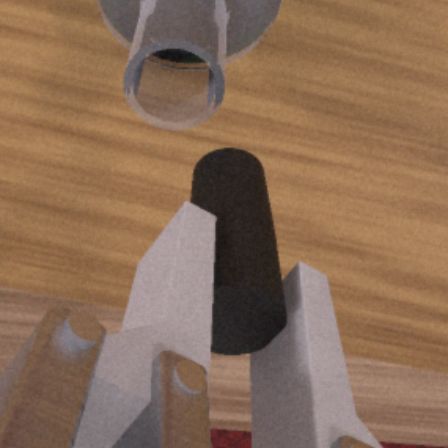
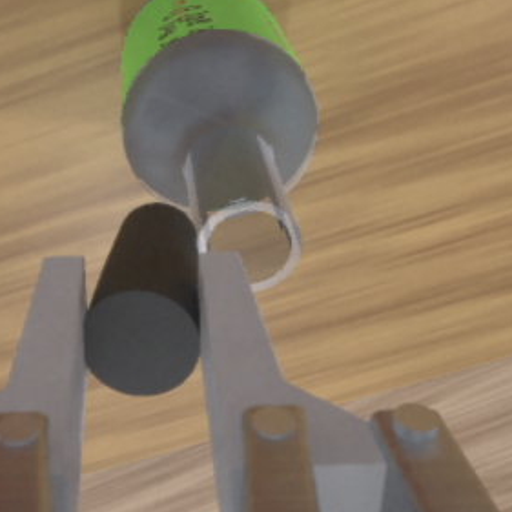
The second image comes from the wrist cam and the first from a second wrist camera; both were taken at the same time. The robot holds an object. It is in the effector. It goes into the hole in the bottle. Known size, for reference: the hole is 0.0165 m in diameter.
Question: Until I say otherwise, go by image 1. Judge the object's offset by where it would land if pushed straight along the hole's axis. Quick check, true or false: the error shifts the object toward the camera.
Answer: False
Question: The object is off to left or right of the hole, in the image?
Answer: Right
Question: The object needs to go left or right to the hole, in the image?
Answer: Left
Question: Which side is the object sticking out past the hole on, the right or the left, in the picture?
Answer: right
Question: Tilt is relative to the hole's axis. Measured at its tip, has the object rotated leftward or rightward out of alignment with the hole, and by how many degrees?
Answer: Leftward, 3°
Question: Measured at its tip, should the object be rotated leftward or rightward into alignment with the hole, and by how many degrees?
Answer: Rightward, 3°
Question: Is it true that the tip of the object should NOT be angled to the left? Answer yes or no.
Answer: yes
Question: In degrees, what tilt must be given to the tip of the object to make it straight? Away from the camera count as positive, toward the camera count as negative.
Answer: +8°
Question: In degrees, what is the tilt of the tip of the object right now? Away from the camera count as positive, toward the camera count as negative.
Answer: -8°
